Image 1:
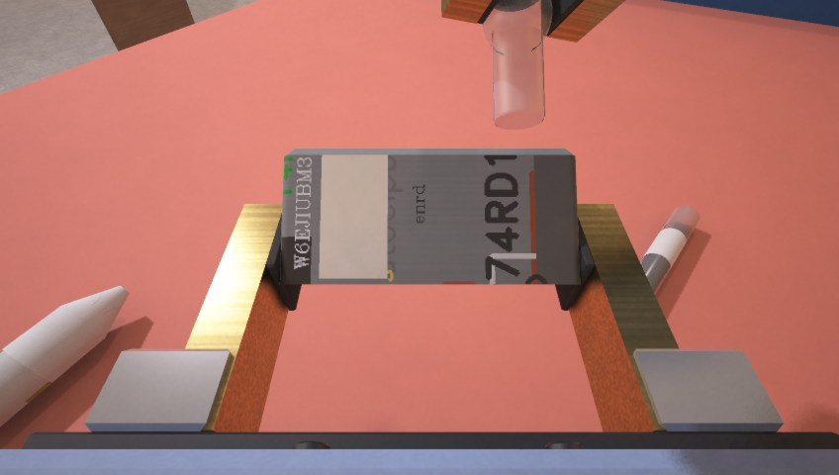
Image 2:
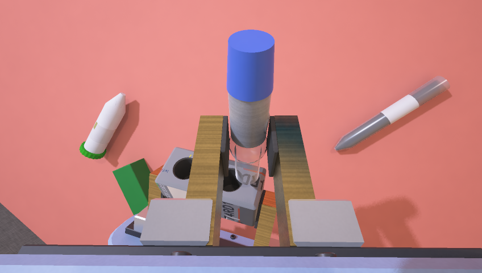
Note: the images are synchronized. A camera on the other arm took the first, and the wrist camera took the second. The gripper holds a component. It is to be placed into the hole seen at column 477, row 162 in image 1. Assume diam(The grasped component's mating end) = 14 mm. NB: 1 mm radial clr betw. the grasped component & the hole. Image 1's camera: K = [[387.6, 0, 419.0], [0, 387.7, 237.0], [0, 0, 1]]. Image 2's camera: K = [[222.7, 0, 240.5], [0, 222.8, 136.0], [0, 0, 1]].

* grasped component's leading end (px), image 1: x=518, y=120
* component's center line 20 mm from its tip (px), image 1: x=517, y=51
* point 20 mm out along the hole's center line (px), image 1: x=476, y=91
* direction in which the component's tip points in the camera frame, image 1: [0.00, 1.00, -0.09]
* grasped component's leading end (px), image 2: x=247, y=174
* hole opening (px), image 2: x=229, y=179
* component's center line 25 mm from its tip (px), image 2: x=247, y=149
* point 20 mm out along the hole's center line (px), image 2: x=228, y=162
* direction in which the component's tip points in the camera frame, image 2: [0.01, 0.64, 0.77]
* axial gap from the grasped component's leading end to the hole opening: 11.7 mm
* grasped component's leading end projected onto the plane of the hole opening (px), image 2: x=246, y=183
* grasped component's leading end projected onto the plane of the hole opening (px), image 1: x=519, y=162

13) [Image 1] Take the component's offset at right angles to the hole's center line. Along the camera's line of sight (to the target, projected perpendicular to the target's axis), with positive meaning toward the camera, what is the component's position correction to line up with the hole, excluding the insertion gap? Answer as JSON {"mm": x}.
{"mm": 2.4}

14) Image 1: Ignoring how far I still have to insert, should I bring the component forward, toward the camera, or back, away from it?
I should bring it forward.

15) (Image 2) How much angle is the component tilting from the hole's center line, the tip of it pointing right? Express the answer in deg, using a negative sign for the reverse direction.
0

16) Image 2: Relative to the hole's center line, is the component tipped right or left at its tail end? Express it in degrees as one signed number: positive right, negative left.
0
